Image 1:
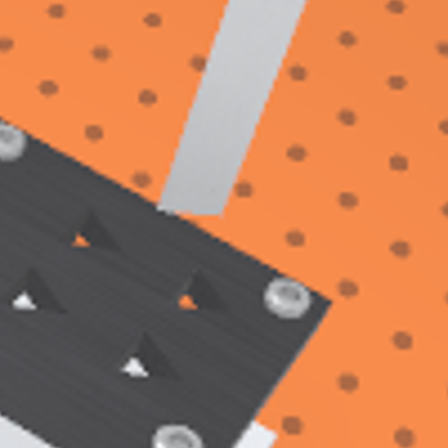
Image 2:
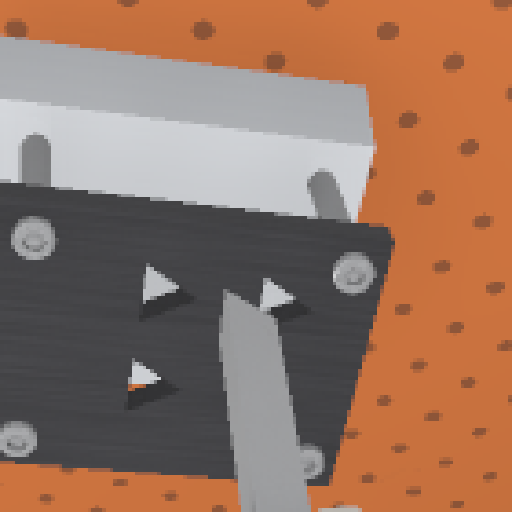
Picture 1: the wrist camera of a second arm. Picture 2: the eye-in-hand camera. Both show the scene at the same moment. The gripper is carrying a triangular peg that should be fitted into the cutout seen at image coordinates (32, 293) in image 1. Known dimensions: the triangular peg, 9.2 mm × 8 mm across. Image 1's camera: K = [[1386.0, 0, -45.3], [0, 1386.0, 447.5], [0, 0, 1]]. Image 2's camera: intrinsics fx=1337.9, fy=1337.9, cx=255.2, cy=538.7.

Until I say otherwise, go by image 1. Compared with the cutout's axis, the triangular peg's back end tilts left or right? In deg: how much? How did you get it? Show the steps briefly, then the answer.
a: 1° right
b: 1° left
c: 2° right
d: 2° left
Tip at (185, 201)
30 mm back along its center line: (251, 22)
If it were straight, that would be at (259, 16)
The difference has a component of 6.7 px left
At about 8.18 px/mm, that's 6.7 / 8.18 = 0.8 mm
Its back end leans asin(0.8 / 30) = 2° that way, so its tip points right
So: d
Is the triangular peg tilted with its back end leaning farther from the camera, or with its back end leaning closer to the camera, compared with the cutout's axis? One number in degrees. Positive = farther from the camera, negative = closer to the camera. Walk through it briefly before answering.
If it were straight, the triangular peg would be seen about 53° from end-on
It's seen about 49° from end-on
Its back end leans 53 - 49 = 4° closer to the camera, so its tip points farther from the camera
So: -4
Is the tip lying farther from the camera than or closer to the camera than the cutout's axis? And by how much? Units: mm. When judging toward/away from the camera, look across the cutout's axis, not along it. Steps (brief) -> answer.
Image 1: tip at (185, 201), cutout at (32, 293)
Image 2: tip at (239, 315), cutout at (147, 387)
Let g be the gap along the axis, d the offset away from image 1's camera, and s the offset to the right in image 1
s ≈ 15.8 mm
In image 1 it looks 18.4 mm out along the axis: 0.74 g + 0.67 d - 0.04 s = 18.4
In image 2 it looks -9.4 mm out along the axis: 0.55 g - 0.83 d - 0.05 s = -9.4
Solving: g = 10.2 mm, d = 17.1 mm
So: 17.1 mm farther
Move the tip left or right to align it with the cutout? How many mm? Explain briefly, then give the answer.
Tip at (185, 201), cutout at (32, 293)
Gap along the axis ≈ 10.2 mm
Pushed straight in, it lands at (164, 255)
Its miss has a component of 111.6 px right
Scale that way ≈ 7.07 px/mm
Offset = 111.6 / 7.07 = 15.8 mm
So: 15.8 mm left
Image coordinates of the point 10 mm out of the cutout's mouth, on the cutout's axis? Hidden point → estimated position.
(48, 240)
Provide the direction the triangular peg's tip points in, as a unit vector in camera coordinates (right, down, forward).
[-0.13, 0.59, 0.80]
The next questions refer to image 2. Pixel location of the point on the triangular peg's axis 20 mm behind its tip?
(252, 398)
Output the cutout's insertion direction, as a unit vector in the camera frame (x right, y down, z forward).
[-0.12, -0.64, 0.76]
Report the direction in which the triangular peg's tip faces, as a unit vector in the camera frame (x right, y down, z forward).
[-0.09, -0.69, 0.72]
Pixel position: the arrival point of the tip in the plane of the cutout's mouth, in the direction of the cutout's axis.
(232, 281)
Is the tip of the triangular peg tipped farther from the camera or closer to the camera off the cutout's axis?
Closer
